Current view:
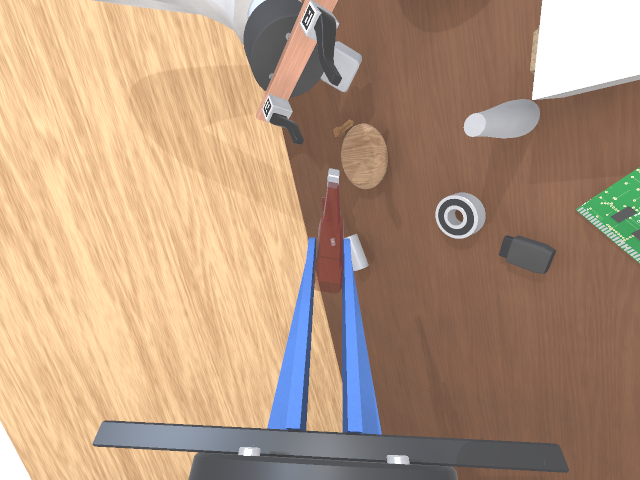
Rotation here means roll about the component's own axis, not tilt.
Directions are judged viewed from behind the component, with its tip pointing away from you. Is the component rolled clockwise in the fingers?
Yes
